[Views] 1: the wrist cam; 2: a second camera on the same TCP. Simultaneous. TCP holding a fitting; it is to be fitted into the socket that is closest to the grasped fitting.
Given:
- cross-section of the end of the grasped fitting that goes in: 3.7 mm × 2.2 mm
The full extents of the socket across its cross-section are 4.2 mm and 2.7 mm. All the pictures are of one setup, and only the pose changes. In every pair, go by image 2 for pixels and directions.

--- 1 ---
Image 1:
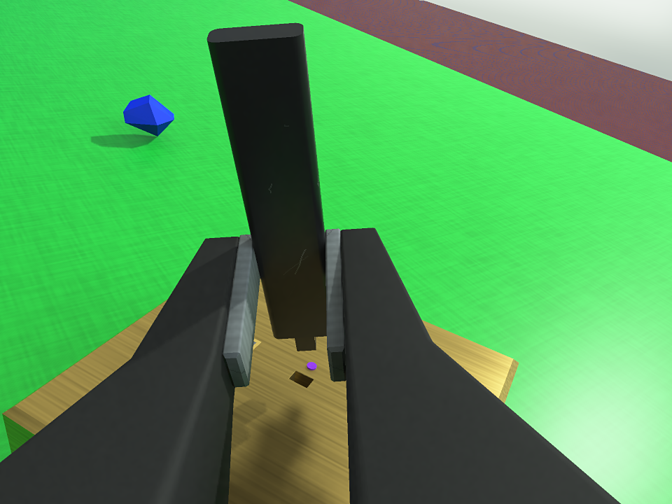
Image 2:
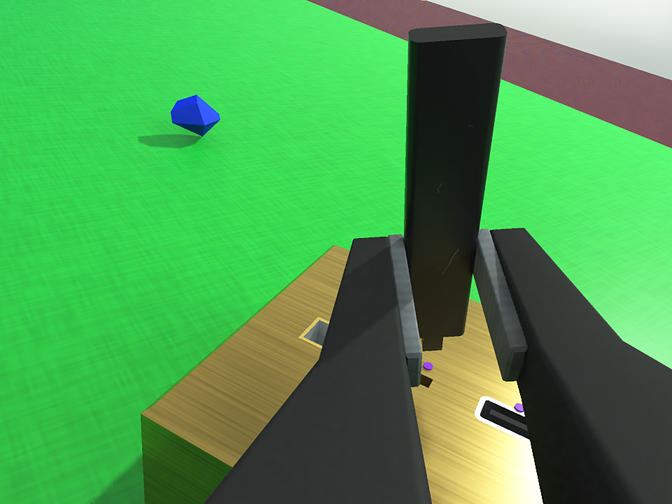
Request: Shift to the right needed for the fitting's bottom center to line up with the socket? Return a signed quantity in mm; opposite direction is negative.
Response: -0.1
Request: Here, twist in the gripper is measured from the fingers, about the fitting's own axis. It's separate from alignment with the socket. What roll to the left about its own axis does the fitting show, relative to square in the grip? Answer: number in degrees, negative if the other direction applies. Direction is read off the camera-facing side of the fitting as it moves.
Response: 0
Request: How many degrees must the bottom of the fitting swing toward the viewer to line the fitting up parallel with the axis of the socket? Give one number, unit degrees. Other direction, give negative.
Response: +15
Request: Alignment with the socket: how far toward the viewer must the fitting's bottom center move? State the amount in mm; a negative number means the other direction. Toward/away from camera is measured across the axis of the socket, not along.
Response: 0.0
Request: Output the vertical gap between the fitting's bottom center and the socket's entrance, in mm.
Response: 8.7 mm

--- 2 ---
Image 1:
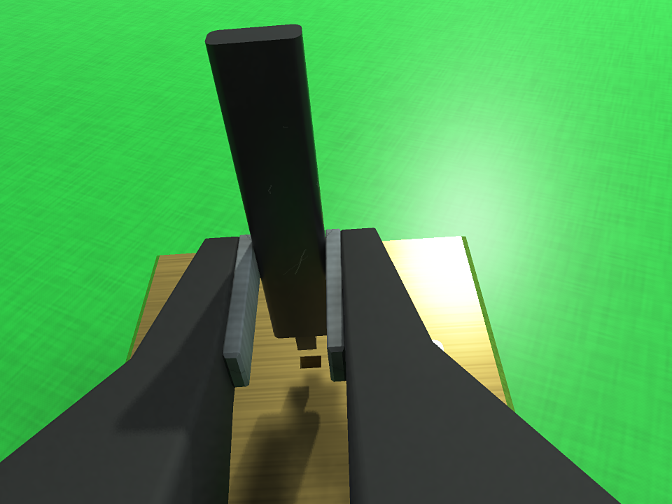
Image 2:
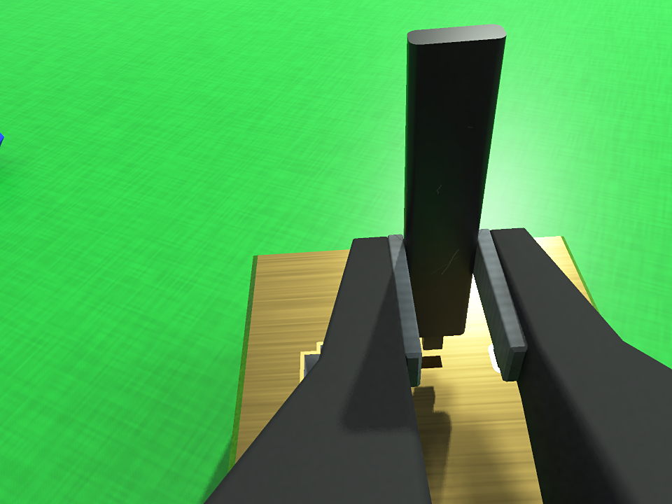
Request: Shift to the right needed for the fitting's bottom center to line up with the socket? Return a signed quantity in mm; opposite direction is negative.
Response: 0.0
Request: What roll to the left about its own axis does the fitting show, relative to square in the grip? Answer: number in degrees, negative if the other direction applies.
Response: 0
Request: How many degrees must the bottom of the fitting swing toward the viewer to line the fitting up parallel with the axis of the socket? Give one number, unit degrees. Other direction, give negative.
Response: 0
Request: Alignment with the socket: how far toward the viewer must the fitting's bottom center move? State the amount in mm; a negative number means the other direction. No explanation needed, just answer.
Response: 0.0
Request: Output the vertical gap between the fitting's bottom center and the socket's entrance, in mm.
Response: 5.5 mm

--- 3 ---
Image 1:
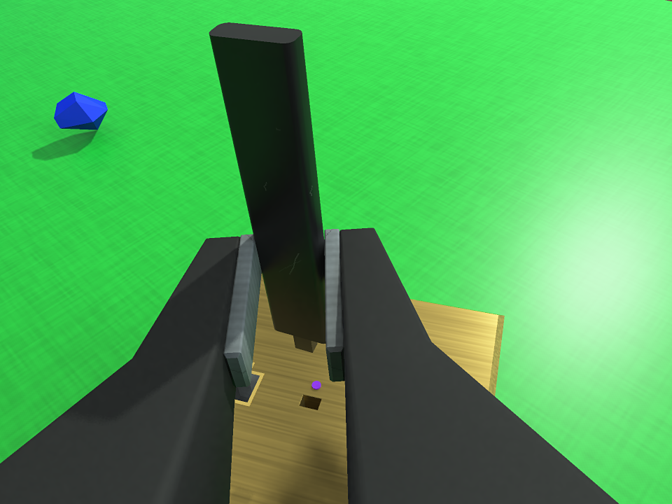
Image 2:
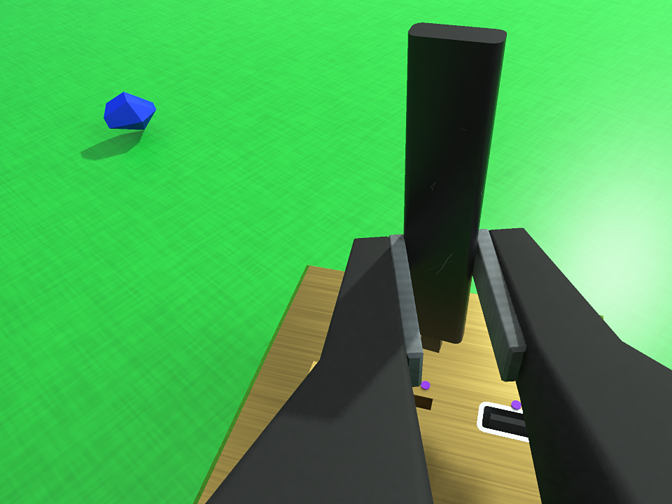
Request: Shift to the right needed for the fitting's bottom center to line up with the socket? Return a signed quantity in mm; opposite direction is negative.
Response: -1.0
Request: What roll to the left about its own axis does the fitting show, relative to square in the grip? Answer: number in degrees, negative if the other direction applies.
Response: +23
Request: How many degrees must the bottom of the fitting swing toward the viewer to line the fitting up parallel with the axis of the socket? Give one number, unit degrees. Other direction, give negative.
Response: 0
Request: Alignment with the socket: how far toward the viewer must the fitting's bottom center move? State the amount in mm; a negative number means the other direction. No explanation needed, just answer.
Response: +0.6
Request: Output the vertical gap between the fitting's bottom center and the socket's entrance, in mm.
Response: 18.9 mm
